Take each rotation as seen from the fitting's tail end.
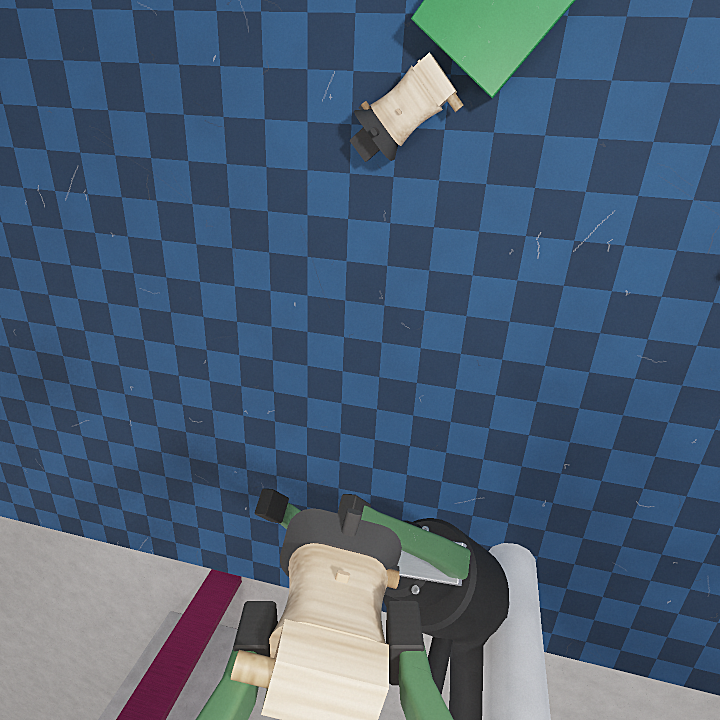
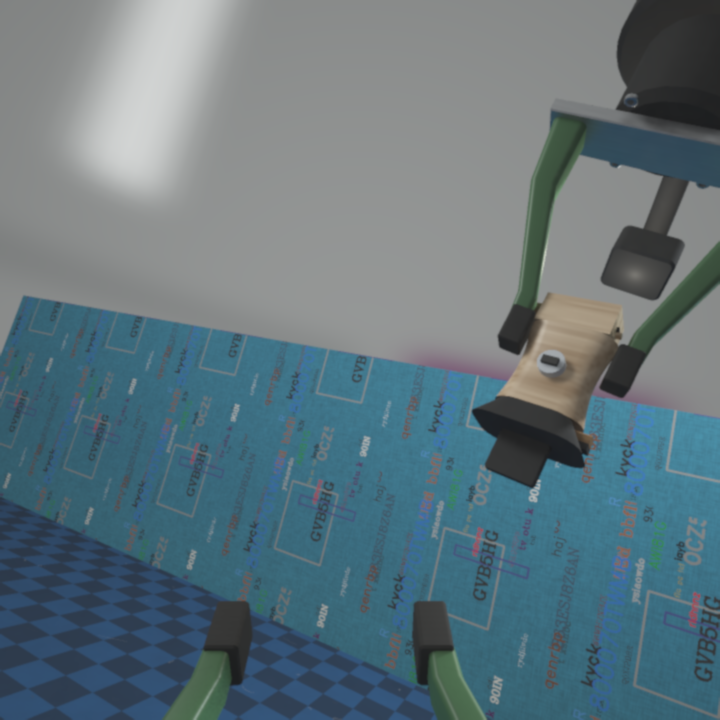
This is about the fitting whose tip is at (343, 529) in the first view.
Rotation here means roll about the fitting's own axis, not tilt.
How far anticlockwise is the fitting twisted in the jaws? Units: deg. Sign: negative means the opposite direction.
-15
